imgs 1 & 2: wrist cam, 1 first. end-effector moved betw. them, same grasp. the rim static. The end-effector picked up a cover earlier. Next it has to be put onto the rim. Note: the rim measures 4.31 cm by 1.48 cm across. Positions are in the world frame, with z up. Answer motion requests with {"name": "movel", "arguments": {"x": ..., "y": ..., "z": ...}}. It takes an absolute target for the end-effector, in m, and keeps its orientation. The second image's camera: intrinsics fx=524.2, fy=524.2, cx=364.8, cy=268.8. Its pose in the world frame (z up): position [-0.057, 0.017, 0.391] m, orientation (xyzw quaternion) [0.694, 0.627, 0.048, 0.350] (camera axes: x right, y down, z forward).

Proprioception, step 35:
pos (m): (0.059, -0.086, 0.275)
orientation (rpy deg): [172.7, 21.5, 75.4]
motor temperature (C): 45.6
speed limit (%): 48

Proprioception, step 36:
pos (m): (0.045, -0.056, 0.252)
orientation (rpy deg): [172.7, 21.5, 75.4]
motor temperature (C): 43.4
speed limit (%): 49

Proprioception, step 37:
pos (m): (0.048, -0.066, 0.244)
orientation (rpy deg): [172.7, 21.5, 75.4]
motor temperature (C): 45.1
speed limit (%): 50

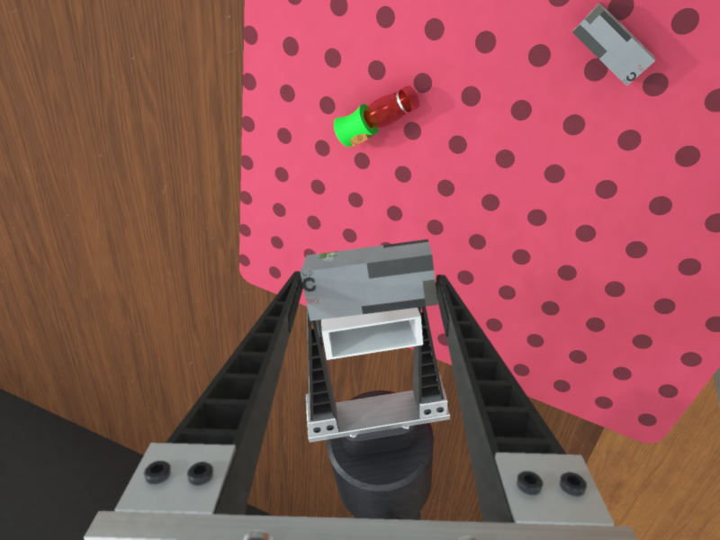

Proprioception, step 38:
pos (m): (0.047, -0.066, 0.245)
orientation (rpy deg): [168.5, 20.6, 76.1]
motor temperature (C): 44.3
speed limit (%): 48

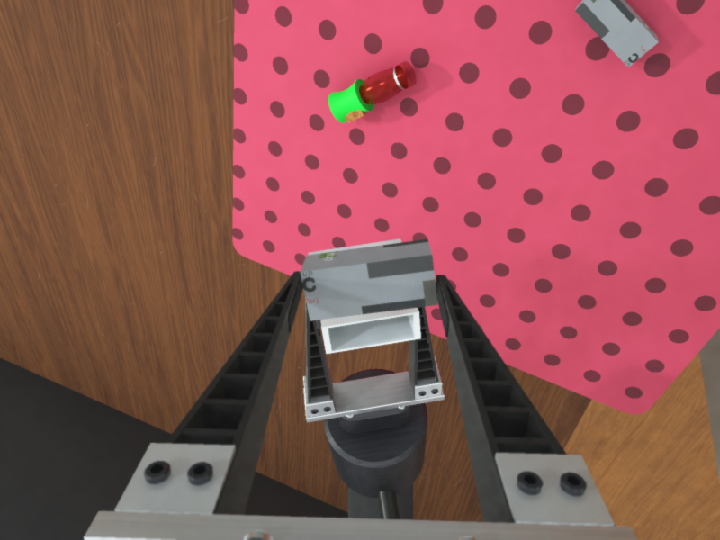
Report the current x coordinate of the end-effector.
0.047 m

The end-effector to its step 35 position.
{"name": "movel", "arguments": {"x": 0.059, "y": -0.086, "z": 0.275}}
